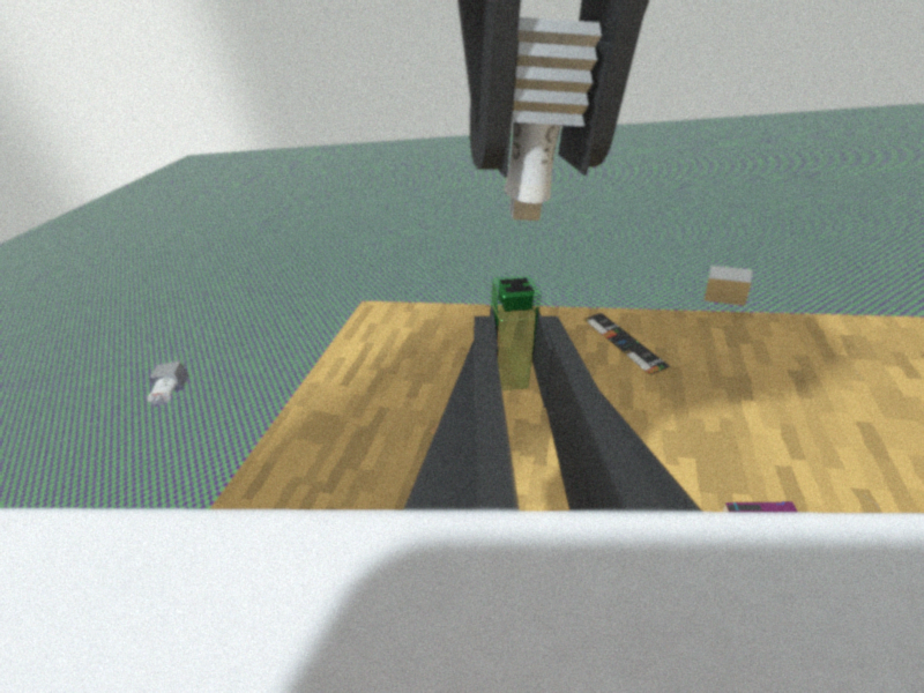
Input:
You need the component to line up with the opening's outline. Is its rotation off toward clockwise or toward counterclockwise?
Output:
It's off toward clockwise.
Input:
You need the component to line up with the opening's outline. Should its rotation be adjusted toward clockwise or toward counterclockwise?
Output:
It should be adjusted toward counterclockwise.
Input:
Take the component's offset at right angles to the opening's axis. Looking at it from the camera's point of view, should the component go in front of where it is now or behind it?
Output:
front
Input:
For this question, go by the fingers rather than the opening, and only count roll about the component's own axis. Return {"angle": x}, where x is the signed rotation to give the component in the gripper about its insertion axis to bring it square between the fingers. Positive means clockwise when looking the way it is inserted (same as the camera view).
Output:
{"angle": -9}
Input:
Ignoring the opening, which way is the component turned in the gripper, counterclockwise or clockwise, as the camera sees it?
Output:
It's turned clockwise in the gripper.
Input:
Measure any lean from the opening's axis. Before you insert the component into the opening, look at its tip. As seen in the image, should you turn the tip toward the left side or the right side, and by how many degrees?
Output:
The right side, 2 degrees
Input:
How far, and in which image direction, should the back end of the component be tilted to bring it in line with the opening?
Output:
2° to the left
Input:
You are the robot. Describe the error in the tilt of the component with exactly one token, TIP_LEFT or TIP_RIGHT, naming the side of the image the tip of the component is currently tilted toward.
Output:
TIP_LEFT
